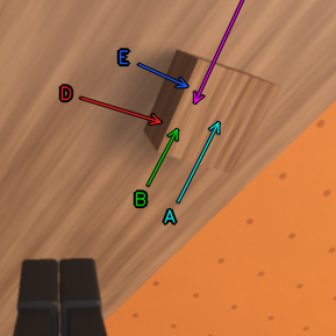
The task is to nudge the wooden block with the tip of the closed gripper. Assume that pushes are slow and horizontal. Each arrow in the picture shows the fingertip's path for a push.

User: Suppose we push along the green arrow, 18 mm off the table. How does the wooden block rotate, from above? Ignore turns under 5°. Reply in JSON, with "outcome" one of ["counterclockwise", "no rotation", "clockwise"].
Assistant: {"outcome": "clockwise"}
